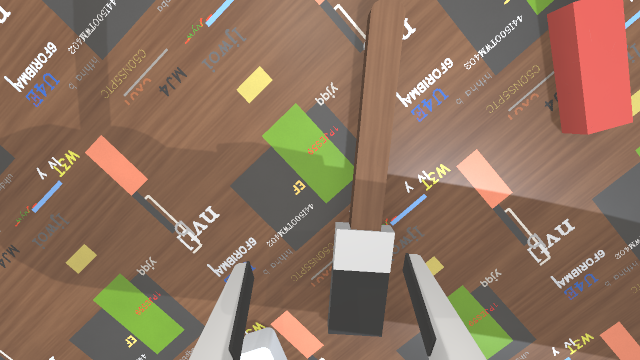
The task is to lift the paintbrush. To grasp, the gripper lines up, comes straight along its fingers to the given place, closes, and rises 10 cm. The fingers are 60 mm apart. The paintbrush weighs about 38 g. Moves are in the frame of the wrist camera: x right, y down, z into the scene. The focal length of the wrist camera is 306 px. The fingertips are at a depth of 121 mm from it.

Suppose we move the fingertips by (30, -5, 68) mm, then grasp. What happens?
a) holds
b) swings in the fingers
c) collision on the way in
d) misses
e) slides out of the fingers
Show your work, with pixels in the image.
Open fingertips: (324, 229) and (422, 224)
Their height above the table: 5 mm
Way in: clear.
The fingers overlap it by 11 mm from their tips.
Width at the pads: 34 mm
Once gripped, the pads press on it head-on.
Weight: about 38 g
Center of mass: (366, 208)
The pads can hold that.
Answer: a
